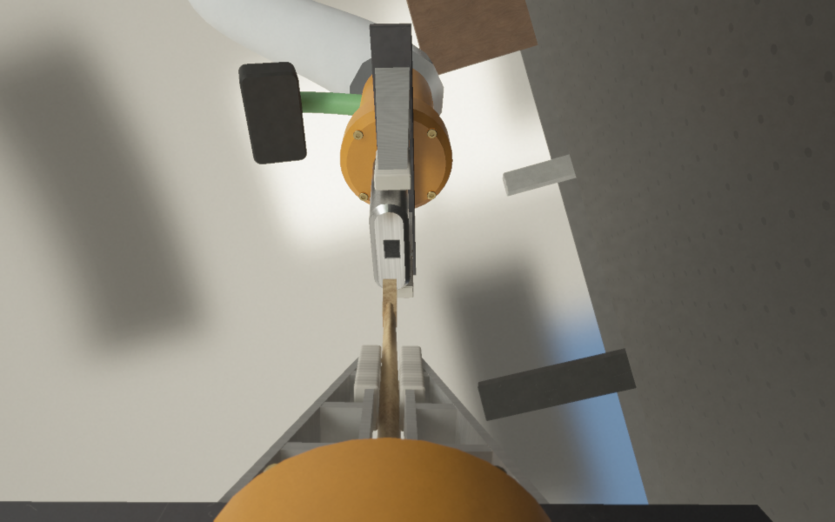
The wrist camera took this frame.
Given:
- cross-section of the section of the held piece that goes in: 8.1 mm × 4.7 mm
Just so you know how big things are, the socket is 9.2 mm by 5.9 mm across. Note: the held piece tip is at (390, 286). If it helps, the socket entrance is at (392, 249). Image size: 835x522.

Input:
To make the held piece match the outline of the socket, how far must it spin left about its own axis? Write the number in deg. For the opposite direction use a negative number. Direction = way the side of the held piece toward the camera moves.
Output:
2
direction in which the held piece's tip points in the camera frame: [-0.04, -0.69, 0.72]
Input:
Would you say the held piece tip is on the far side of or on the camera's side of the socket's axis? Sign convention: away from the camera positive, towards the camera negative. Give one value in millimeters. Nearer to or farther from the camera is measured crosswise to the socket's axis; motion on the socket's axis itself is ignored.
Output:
-2
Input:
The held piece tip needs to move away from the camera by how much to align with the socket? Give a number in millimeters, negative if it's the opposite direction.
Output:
2
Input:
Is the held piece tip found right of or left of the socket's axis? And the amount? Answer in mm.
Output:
left, 1 mm
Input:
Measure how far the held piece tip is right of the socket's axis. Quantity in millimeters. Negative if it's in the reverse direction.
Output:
-1
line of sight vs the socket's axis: 40°
